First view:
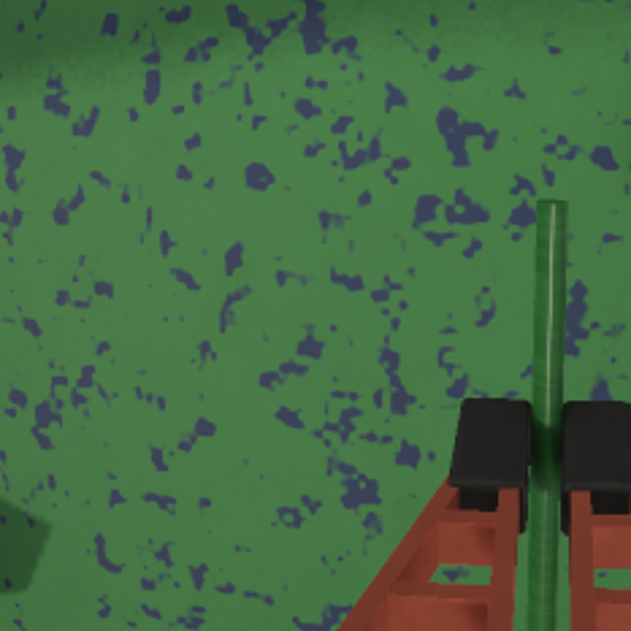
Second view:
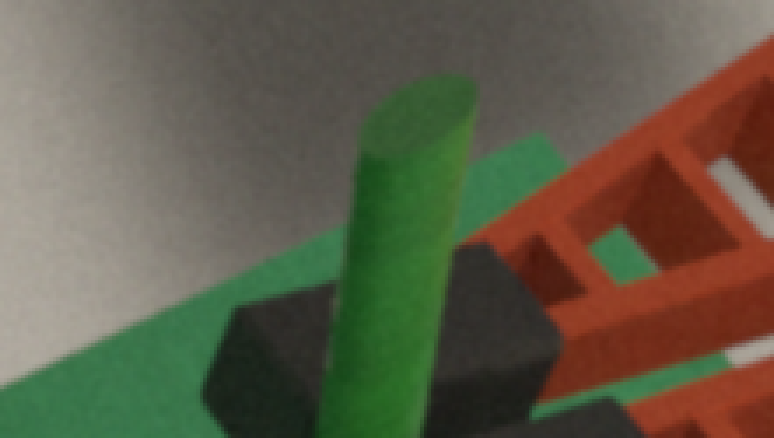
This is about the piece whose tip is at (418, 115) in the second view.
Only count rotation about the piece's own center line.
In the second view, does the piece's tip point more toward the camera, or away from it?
Toward
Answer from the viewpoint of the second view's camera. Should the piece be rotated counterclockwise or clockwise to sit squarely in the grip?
Clockwise
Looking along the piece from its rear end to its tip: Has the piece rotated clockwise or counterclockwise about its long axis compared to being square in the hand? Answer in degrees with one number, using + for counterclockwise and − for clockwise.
-10.0
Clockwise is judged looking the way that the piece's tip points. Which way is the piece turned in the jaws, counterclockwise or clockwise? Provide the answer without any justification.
Clockwise
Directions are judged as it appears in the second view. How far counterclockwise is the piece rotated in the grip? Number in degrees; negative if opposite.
10.0
